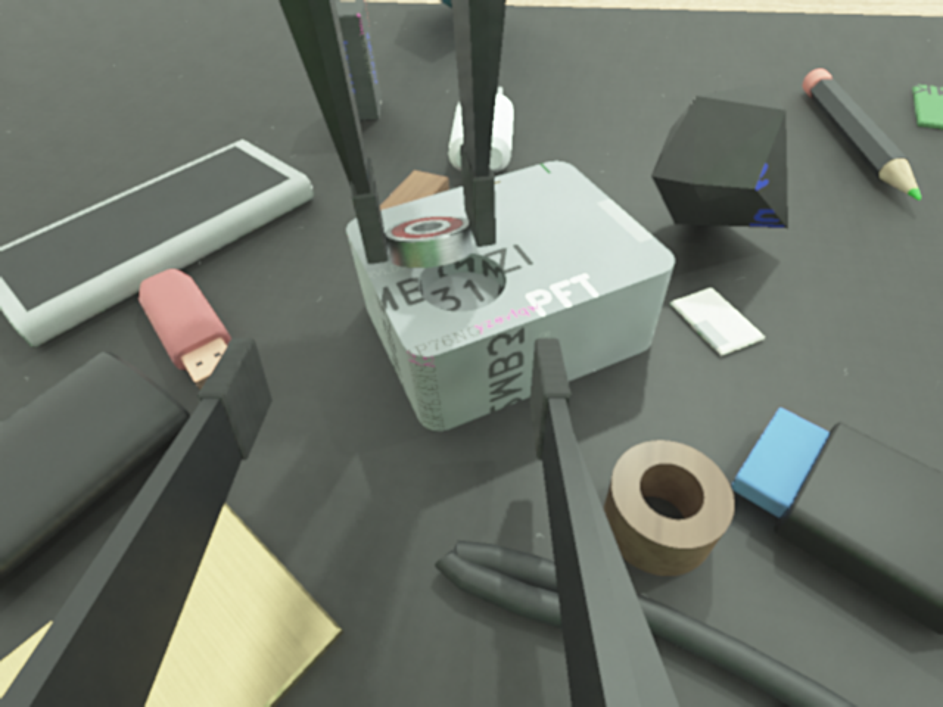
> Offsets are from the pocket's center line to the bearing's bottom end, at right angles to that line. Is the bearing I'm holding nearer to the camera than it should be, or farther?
It's farther than it should be.

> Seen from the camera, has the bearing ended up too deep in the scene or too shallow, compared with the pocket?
Too deep

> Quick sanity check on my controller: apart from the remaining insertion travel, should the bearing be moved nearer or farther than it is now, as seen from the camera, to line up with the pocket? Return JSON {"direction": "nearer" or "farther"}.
{"direction": "nearer"}

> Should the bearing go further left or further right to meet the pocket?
right

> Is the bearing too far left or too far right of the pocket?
left

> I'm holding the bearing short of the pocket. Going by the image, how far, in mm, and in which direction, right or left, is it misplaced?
7 mm, left

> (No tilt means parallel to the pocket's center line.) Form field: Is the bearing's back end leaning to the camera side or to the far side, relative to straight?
The back end leans 20° to the far side.

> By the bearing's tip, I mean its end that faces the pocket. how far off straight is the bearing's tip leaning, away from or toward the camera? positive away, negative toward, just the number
-20°
